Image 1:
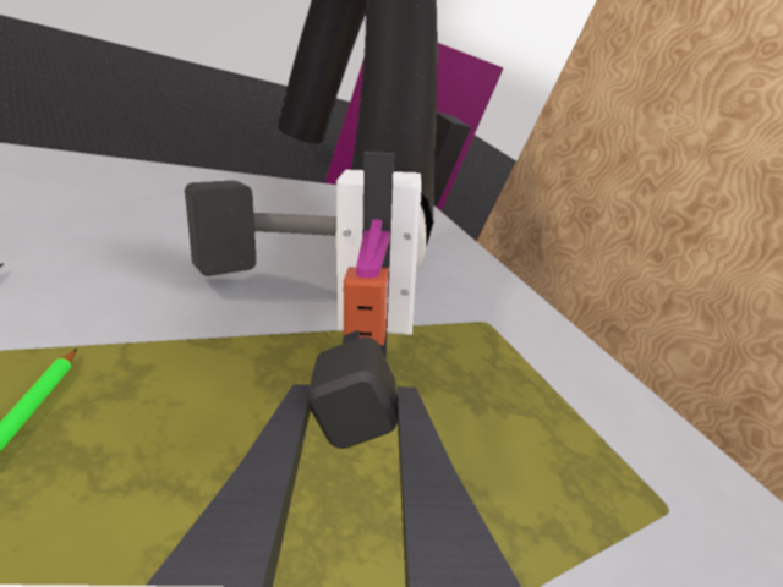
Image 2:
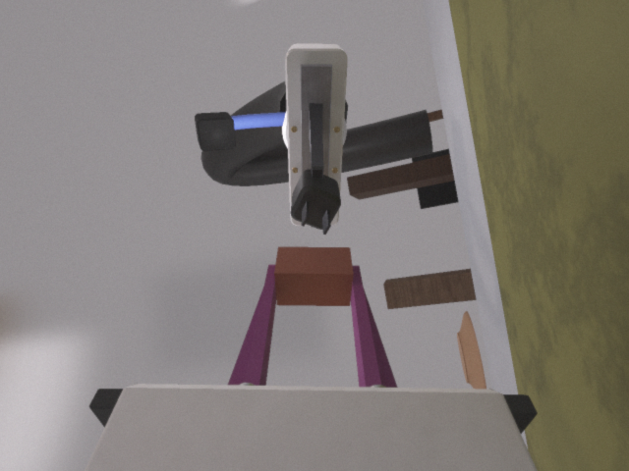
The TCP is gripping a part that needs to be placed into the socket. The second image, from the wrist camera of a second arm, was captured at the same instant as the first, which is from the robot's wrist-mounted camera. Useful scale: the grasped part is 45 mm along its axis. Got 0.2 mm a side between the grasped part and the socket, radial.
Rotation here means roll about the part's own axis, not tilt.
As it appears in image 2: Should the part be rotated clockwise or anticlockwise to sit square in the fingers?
Anticlockwise
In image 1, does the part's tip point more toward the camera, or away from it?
Away
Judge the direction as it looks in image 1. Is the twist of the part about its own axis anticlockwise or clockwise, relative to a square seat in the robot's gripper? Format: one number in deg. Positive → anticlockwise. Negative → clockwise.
24.4
